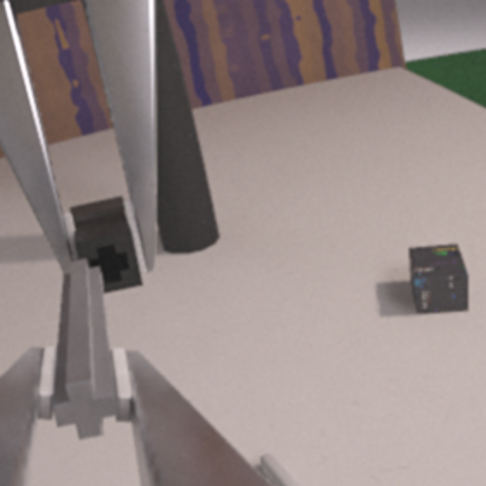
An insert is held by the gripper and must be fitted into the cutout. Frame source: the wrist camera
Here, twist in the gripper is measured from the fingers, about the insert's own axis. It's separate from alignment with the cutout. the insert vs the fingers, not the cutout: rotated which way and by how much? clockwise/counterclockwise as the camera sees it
counterclockwise, 14.5°
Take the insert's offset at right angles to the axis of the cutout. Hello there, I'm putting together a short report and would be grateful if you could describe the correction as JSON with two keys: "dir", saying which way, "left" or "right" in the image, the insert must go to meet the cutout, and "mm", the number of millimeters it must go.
{"dir": "right", "mm": 8}
